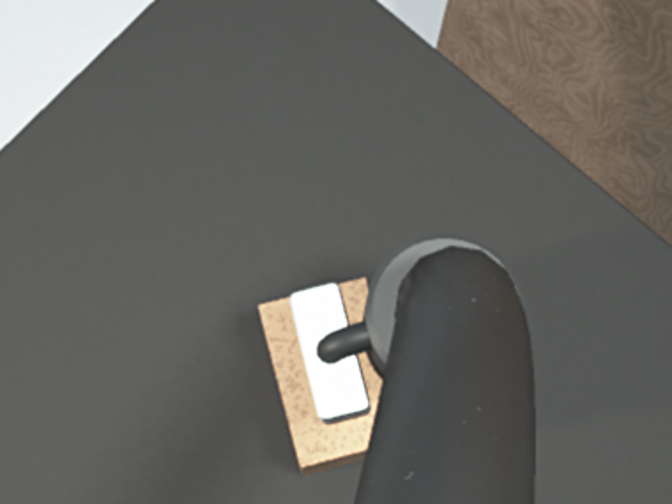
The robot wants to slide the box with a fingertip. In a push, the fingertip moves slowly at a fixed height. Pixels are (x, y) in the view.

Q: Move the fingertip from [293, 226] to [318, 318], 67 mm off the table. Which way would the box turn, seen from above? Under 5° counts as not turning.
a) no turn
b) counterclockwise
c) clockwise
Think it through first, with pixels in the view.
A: In the view, it goes mostly down.
The center of mass is at [332, 381]. Projected to the push's height, it's at [333, 374].
The push's line passes through the center of mass.
Pushing down, through the center of mass, slides it with almost no turn.
Answer: a
